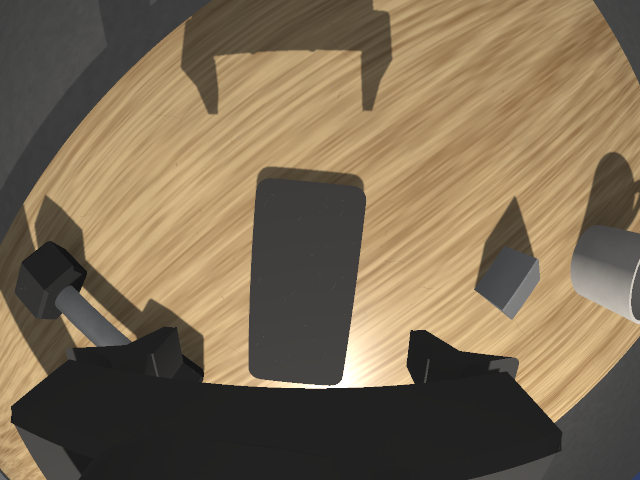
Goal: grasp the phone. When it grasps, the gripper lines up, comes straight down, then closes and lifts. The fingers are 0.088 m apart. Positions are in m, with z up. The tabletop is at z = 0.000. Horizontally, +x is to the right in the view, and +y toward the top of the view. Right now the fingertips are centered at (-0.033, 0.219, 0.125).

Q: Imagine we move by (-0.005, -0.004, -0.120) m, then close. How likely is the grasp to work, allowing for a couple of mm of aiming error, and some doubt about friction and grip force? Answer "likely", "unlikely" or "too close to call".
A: too close to call
